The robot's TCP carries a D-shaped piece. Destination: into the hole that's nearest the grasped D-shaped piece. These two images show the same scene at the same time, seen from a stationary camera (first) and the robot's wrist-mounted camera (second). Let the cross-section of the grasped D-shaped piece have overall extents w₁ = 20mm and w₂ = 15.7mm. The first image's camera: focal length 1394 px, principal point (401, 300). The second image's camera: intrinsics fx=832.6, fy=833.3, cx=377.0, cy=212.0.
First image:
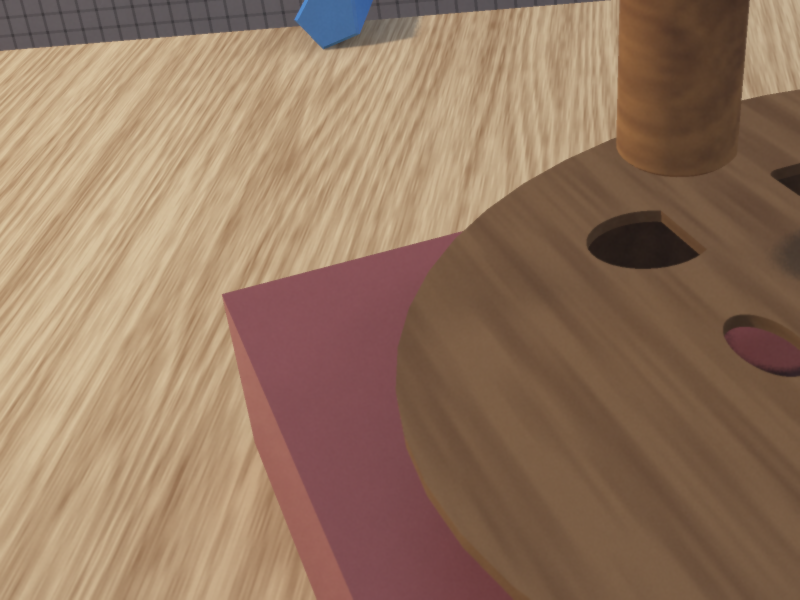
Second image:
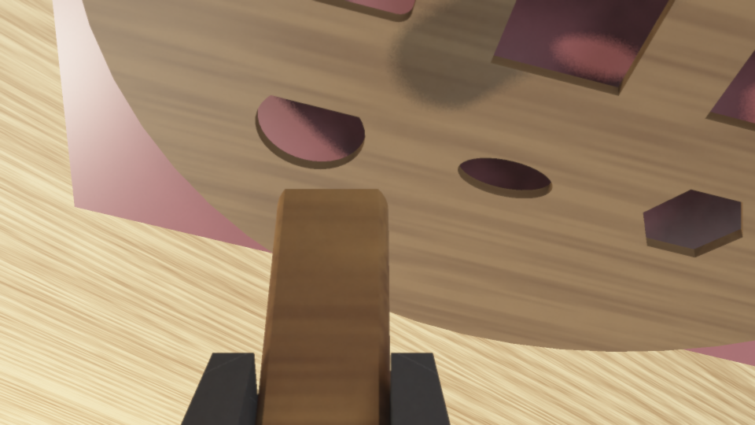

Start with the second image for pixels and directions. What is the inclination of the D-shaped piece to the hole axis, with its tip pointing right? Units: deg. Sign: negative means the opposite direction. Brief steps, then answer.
Tip at (333, 207)
30 mm back along its center line: (326, 351)
If it were straight, that would be at (302, 349)
The difference has a component of 24.1 px right
At about 6.33 px/mm, that's 24.1 / 6.33 = 3.8 mm
Its back end leans asin(3.8 / 30) = 7° that way, so its tip points left
Final answer: -7

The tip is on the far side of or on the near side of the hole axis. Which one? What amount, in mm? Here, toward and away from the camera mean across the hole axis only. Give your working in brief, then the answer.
The second image: tip at (333, 207), hole at (310, 130)
The first image: tip at (677, 148), hole at (648, 238)
Let g be the gap along the axis, d the offset away from the second image's camera, and s the offset to the right in the second image
s ≈ 7.6 mm
In the second image it looks 12.3 mm out along the axis: 0.71 g + 0.7 d - 0.02 s = 12.3
In the first image it looks 14.8 mm out along the axis: 0.88 g - 0.2 d - 0.42 s = 14.8
Solving: g = 19.9 mm, d = -2.4 mm
Final answer: near side, 2.4 mm

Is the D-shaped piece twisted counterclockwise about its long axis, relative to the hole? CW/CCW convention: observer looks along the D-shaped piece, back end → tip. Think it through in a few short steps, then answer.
Across its tip, its midline runs from (282, 207) to (384, 207)
Matched to the hole, that would run from (282, 200) to (382, 214)
So it's rolled about 12° counterclockwise
Final answer: yes

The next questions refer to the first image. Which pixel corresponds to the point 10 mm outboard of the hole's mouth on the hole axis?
(646, 187)

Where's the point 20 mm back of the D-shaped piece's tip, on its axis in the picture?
(682, 37)

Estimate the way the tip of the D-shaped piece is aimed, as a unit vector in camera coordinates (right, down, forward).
[0.07, 0.80, 0.59]

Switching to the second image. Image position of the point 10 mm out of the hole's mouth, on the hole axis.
(300, 166)

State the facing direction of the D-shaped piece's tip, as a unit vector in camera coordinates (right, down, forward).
[0.00, -0.76, 0.65]

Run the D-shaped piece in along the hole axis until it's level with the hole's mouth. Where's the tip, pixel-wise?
(349, 131)

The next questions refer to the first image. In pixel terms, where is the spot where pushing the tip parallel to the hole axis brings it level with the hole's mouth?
(680, 253)

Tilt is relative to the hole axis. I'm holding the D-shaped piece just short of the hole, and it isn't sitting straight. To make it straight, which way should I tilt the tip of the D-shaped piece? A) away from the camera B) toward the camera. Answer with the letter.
B

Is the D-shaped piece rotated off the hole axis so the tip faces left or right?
left
